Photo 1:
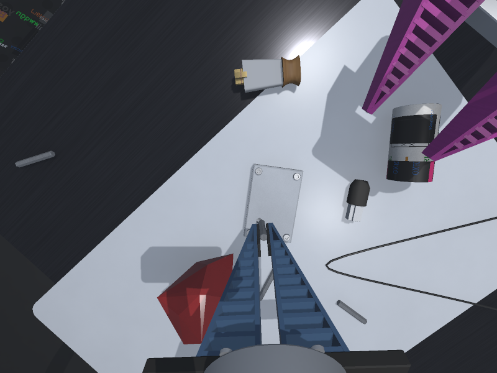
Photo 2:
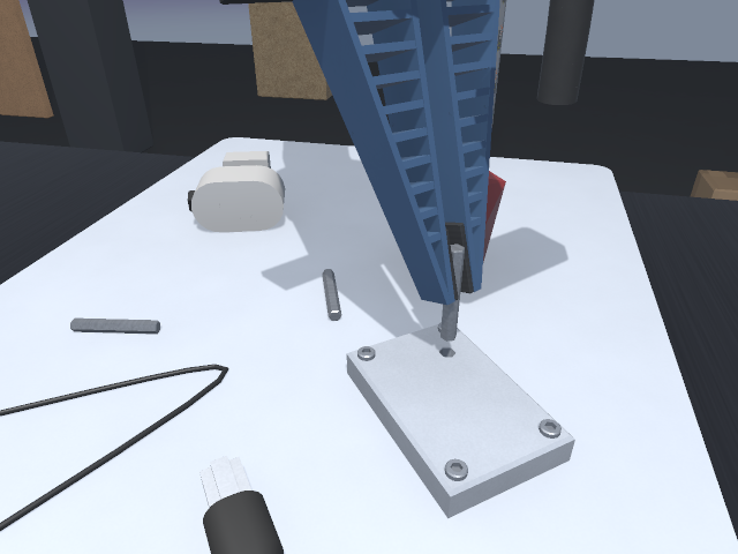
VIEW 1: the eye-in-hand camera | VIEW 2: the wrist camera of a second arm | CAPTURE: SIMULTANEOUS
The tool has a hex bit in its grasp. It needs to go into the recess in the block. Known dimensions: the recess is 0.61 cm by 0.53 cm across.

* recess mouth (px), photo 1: (259, 221)
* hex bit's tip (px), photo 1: (261, 222)
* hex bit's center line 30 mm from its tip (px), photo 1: (263, 234)
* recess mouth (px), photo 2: (447, 351)
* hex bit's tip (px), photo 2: (448, 337)
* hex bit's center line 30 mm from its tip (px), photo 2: (454, 264)
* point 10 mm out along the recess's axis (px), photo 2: (449, 330)
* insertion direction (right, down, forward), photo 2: [0.00, 0.85, 0.52]
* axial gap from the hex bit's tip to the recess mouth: 9 mm
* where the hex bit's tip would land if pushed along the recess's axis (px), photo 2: (446, 355)
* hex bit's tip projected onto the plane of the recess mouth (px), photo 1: (261, 219)

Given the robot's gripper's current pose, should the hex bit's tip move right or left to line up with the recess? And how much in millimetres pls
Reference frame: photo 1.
left, 2 mm

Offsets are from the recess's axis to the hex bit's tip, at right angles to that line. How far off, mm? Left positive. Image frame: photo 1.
-2 mm

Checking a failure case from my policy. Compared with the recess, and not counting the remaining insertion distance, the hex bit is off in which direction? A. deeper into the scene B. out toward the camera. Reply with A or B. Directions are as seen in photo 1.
B

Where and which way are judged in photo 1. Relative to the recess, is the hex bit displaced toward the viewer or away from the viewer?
Toward the viewer

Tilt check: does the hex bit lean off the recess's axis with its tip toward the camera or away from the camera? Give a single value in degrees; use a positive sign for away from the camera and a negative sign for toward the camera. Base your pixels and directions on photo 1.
0
